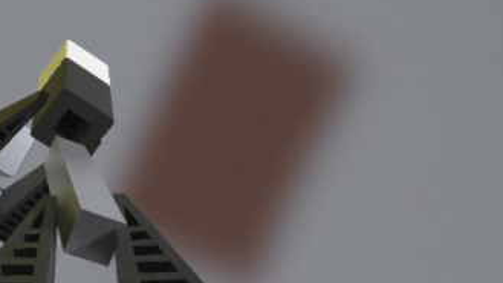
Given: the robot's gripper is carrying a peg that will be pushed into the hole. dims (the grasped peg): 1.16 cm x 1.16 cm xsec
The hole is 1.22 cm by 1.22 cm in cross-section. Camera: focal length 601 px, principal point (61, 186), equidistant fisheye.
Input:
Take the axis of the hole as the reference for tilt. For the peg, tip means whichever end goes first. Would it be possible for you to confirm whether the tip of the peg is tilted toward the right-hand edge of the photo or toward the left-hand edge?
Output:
It is tilted toward the left-hand edge.

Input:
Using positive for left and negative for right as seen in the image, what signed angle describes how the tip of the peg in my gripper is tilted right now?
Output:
6°

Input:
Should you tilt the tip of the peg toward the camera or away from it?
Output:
toward

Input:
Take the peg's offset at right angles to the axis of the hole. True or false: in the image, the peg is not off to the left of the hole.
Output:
False

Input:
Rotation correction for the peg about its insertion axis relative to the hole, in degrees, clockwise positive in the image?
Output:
+13

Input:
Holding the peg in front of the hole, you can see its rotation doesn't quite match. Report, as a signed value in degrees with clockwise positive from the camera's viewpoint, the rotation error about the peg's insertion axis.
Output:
-13 degrees

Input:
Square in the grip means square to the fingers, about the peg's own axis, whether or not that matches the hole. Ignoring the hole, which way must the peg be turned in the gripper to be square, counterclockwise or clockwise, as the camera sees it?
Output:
It must be turned counterclockwise in the gripper.
